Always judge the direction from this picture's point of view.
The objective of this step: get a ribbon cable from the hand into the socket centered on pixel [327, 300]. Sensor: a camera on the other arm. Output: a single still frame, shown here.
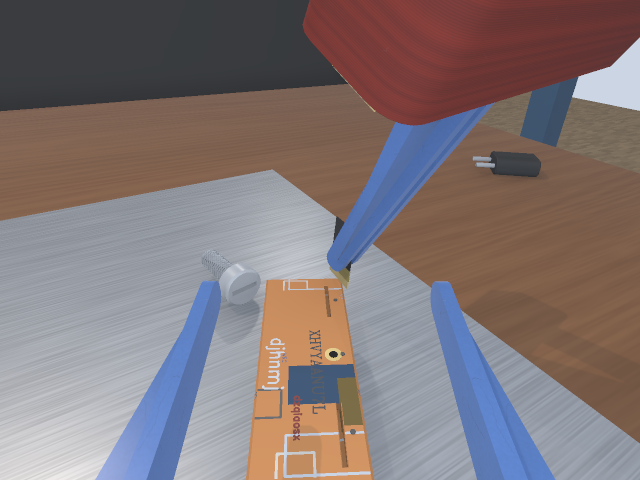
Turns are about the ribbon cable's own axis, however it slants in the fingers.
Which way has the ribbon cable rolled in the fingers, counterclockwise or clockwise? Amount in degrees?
clockwise, 19 degrees

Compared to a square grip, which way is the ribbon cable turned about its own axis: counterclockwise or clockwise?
clockwise
